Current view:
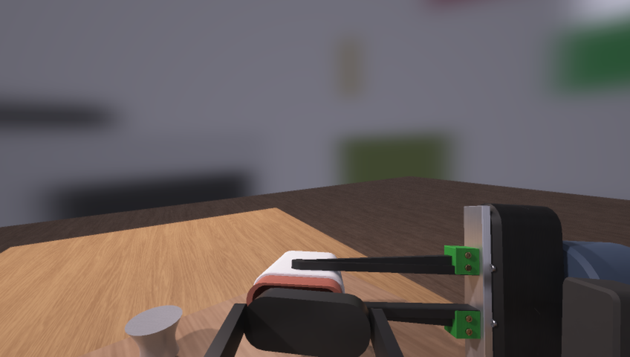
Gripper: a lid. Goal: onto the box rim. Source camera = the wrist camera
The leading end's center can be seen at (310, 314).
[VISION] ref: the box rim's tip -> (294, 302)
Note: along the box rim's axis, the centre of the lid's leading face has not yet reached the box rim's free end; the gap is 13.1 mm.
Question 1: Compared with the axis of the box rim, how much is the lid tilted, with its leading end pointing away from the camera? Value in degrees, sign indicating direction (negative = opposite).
-2
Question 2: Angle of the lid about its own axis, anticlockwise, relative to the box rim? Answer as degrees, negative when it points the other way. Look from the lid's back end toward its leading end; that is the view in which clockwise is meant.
0
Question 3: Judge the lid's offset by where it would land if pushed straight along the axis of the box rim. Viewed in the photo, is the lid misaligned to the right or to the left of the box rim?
Right
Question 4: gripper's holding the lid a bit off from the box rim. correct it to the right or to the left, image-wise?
to the left
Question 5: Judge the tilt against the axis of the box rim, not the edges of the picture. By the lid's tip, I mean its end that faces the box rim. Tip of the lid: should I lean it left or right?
Left.
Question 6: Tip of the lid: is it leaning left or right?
Right.
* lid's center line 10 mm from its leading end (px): (307, 322)
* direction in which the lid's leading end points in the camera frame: [0.13, 0.11, 0.99]
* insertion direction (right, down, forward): [0.02, 0.11, 0.99]
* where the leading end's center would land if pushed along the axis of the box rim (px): (312, 306)
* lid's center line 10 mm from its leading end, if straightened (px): (309, 322)
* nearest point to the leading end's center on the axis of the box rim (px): (291, 311)
